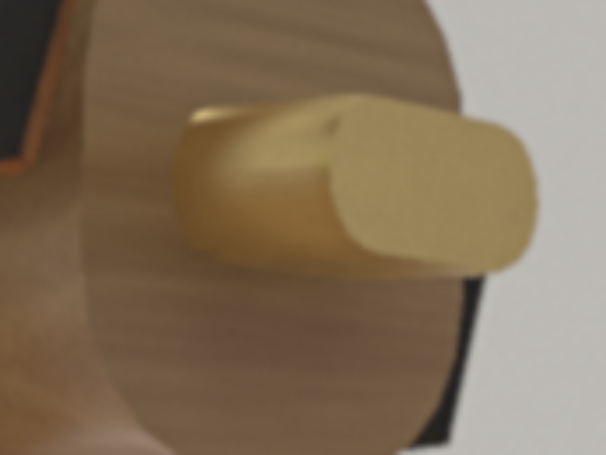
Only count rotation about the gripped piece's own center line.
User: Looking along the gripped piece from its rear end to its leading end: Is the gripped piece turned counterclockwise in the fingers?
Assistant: No

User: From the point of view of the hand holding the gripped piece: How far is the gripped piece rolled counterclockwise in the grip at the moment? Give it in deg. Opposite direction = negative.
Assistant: -20

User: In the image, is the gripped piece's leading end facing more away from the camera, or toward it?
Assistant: Toward

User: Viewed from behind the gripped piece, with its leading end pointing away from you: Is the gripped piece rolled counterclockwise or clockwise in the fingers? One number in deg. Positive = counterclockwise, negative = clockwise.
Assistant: -20
